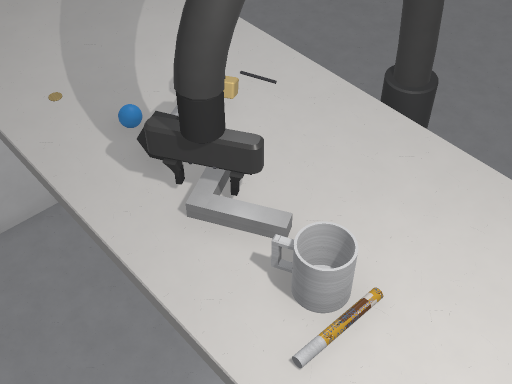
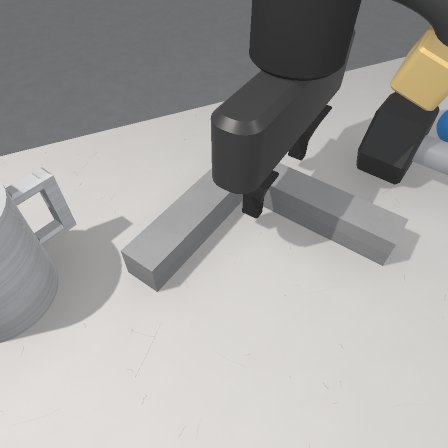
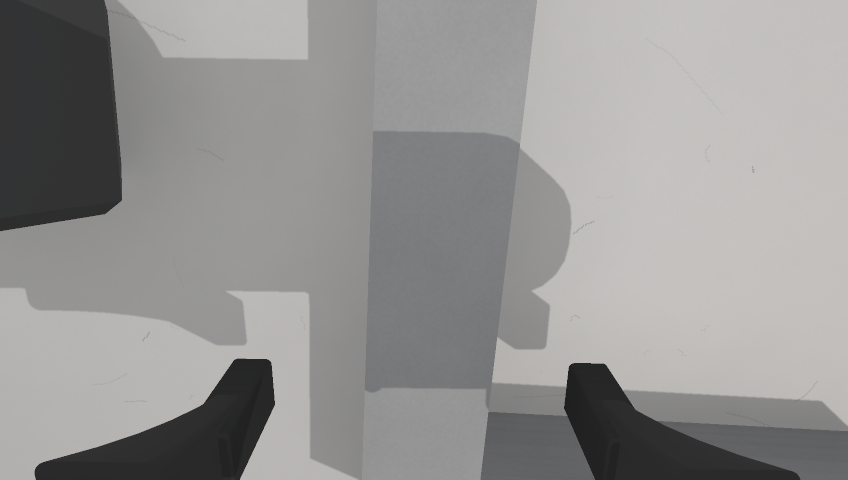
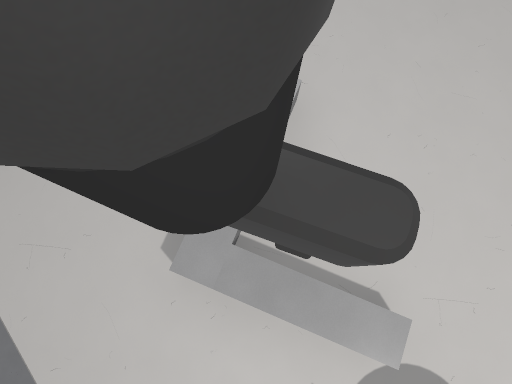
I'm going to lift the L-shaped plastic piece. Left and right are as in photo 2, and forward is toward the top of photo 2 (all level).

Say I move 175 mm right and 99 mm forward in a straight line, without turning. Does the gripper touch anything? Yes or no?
Yes
